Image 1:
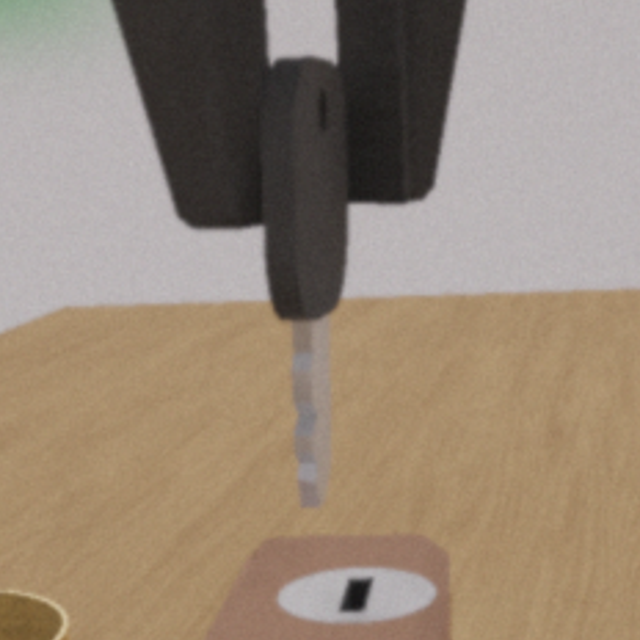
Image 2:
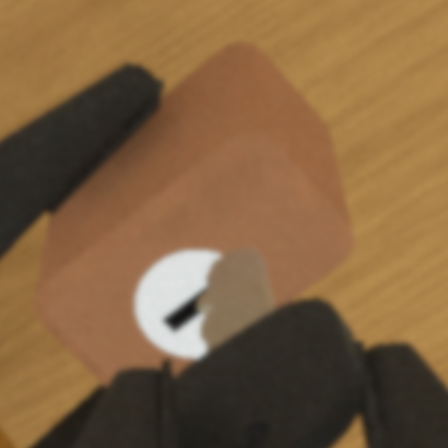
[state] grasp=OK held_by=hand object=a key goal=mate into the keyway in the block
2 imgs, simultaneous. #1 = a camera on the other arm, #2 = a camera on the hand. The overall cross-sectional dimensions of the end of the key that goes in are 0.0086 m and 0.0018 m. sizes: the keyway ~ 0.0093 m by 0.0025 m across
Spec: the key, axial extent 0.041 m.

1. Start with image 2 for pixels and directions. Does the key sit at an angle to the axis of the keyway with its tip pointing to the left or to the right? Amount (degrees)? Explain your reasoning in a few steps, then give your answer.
Tip at (226, 261)
30 mm back along its center line: (251, 407)
If it were straight, that would be at (234, 407)
The difference has a component of 17.6 px to the right
At about 10.45 px/mm, that's 17.6 / 10.45 = 1.7 mm
Its rear end leans asin(1.7 / 30) = 3° that way, so its tip points to the left
Final answer: 3 deg left
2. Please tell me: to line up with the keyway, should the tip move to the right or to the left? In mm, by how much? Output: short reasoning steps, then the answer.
Tip at (226, 261), keyway at (196, 304)
Gap along the axis ≈ 6.3 mm
Pushed straight in, it lands at (224, 236)
Its miss has a component of 30.3 px to the right
Scale that way ≈ 8.45 px/mm
Offset = 30.3 / 8.45 = 3.6 mm
Final answer: 3.6 mm left
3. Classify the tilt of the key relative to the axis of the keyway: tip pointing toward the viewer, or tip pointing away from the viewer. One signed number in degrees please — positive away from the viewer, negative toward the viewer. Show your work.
If it were straight, the key would be seen about 28° from end-on
It's seen about 28° from end-on
Its rear end leans 28 - 28 = 0°
Final answer: 0
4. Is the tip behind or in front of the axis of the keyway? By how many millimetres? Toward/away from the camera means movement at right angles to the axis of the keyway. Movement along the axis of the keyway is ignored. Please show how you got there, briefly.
Image 2: tip at (226, 261), keyway at (196, 304)
Image 1: tip at (313, 504), keyway at (356, 594)
Let g be the gap along the axis, d the offset away from image 2's camera, and s the offset to the right in image 2
s ≈ 3.6 mm
In image 2 it looks -4.8 mm out along the axis: 0.49 g + 0.87 d - 0.02 s = -4.8
In image 1 it looks 8.9 mm out along the axis: 0.94 g - 0.24 d + 0.24 s = 8.9
Solving: g = 6.3 mm, d = -9.0 mm
Final answer: 9.0 mm in front
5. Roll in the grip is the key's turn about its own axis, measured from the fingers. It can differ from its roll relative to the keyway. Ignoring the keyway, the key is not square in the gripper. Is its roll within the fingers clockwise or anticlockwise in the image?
Anticlockwise
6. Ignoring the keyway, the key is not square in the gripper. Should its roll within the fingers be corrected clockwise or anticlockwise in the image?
Clockwise
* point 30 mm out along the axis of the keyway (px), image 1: (339, 267)
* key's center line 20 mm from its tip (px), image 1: (310, 297)
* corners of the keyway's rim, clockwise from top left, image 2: (160, 320), (219, 275), (233, 289), (174, 333)
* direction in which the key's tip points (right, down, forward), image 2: [-0.07, -0.40, 0.91]
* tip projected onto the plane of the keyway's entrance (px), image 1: (316, 565)
